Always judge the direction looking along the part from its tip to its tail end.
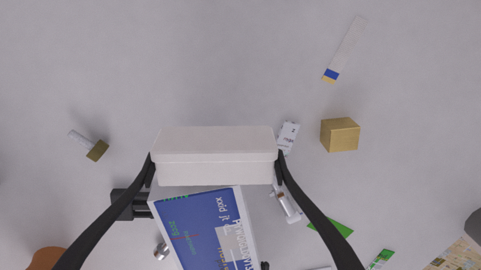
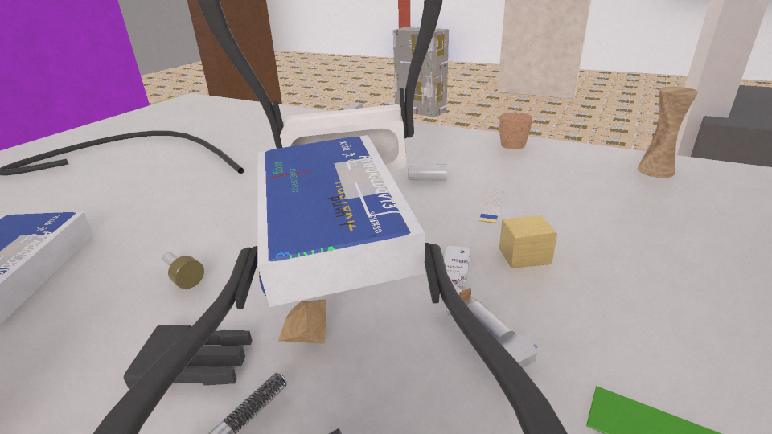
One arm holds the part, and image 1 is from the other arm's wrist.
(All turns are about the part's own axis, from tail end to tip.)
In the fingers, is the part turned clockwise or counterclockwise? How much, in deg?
clockwise, 5°
